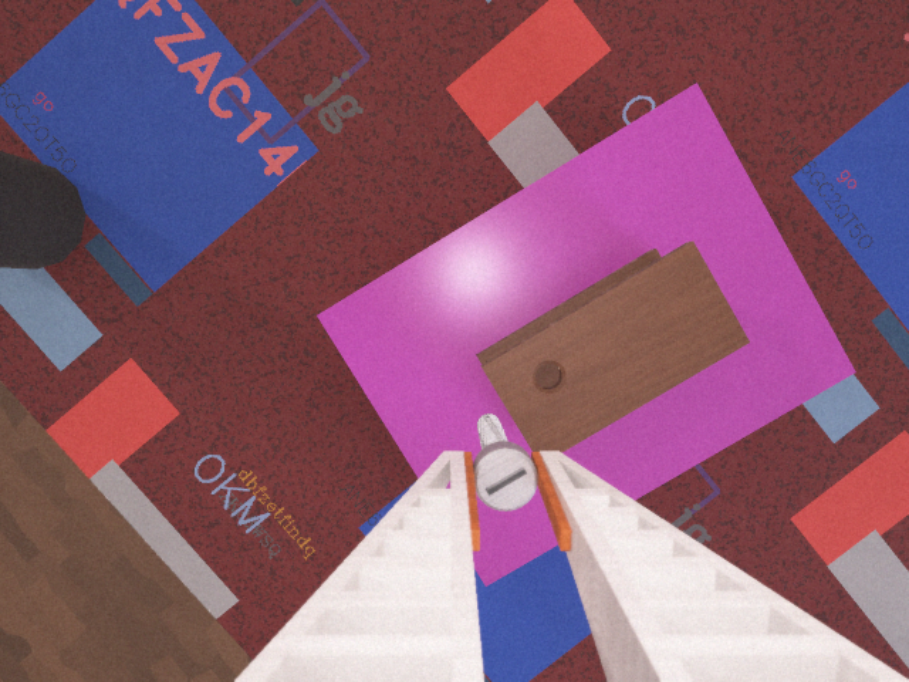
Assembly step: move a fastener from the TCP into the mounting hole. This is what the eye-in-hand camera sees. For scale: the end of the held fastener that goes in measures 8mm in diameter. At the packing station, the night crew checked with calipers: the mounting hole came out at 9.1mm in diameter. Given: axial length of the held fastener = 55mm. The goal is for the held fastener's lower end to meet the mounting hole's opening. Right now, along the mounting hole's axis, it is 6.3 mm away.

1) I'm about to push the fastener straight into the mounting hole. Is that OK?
Not yet. Move the fastener 0.0211 m to the right and 0.0150 m toward the top of the picture. Then push it straight in.
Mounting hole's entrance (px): [549, 377]
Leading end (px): [488, 424]
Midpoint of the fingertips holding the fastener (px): [501, 459]
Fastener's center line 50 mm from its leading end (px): [503, 473]
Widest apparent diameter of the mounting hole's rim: 27 px
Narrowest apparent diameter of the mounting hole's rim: 26 px
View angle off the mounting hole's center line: 13°
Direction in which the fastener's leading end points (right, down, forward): [0.00, -0.08, 1.00]
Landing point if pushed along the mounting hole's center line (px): [487, 420]
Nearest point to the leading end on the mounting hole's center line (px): [552, 380]
